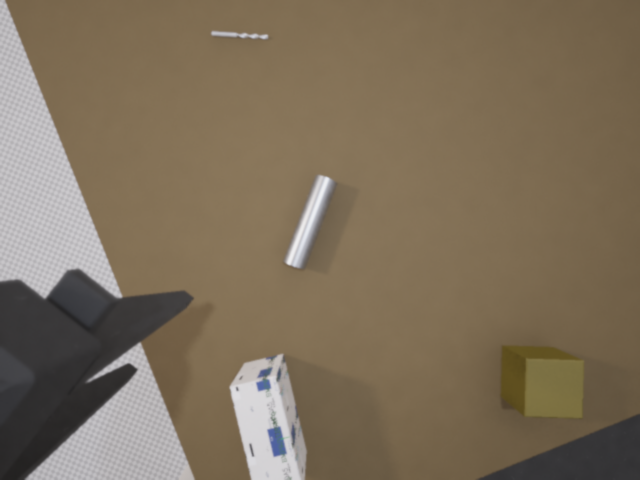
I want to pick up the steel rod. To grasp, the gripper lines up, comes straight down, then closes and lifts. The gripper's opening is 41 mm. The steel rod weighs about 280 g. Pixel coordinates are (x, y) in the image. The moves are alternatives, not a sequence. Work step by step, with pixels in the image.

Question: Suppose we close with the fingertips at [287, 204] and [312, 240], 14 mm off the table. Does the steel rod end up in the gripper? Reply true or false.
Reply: Way in: a finger hits the steel rod at [309, 241].
Answer: false

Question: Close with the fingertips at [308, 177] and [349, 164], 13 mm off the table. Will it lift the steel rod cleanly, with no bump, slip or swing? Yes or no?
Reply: Way in: clear.
The fingers overlap it by 8 mm from their tips.
They only catch its edge, so the first finger pushes it aside.
Answer: No

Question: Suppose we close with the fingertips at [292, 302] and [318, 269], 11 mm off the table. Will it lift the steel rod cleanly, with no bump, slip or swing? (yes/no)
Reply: Way in: clear.
Between the pads: nothing. They close 6 mm to the side of it.
Answer: no

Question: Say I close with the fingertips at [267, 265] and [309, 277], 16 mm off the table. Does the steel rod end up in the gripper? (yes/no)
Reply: Way in: clear.
Between the pads: nothing. They close 3 mm to the side of it.
Answer: no
